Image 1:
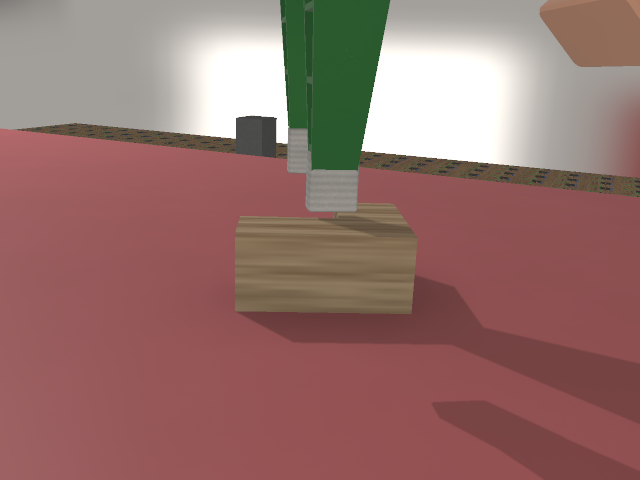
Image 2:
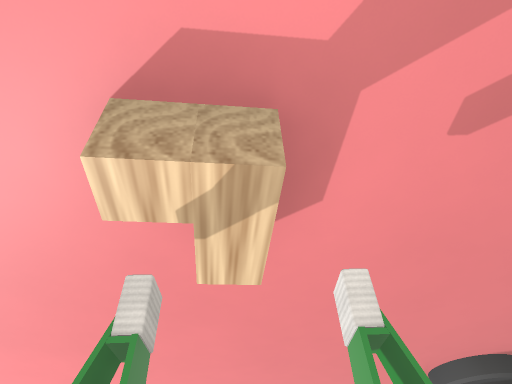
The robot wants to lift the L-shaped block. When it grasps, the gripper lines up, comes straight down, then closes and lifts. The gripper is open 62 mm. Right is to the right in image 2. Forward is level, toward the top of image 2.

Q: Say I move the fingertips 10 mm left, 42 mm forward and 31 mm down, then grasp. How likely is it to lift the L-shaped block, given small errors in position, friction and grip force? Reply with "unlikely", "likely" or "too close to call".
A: unlikely

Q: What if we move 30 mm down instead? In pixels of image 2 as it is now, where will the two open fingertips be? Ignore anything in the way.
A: [170, 219] and [321, 215]

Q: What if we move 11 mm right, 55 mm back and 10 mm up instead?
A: [206, 368] and [345, 363]

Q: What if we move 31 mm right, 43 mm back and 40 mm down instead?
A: [248, 256] and [366, 253]
